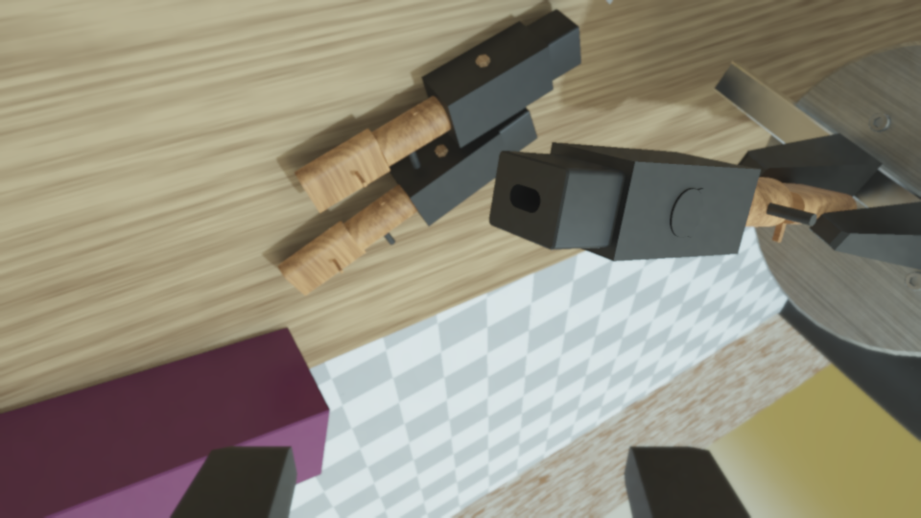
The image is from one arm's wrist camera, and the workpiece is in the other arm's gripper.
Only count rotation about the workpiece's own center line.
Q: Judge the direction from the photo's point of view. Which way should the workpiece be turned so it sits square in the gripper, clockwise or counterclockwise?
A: Clockwise

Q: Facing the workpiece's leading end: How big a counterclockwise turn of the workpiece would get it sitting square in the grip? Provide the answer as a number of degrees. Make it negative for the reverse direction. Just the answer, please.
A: -25

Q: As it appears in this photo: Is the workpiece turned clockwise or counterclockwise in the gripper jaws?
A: Counterclockwise
